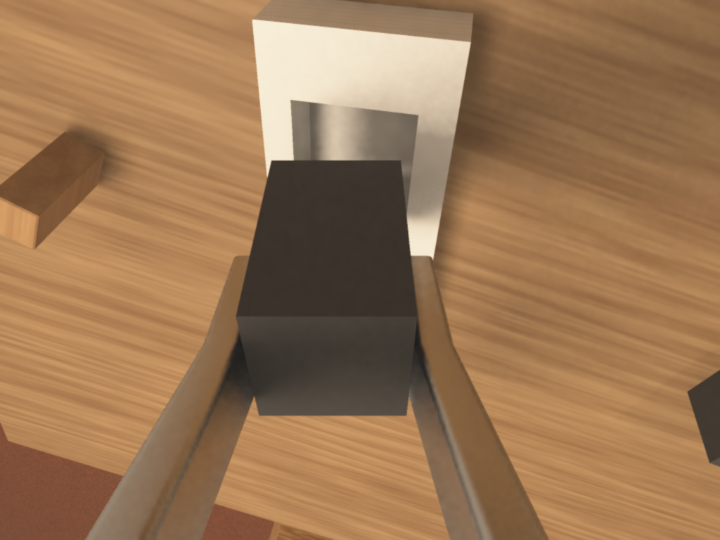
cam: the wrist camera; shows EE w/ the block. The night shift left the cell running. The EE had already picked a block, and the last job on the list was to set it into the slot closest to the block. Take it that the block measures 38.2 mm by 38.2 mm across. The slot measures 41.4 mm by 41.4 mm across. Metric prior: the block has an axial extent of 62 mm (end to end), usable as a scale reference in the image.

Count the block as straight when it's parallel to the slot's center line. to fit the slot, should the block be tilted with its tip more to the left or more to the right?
right
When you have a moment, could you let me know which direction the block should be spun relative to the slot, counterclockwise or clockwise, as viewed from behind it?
Clockwise
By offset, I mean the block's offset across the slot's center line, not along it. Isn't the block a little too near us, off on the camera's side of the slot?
No
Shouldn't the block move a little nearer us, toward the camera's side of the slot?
Yes
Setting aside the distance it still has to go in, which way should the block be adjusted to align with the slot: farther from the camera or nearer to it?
Nearer
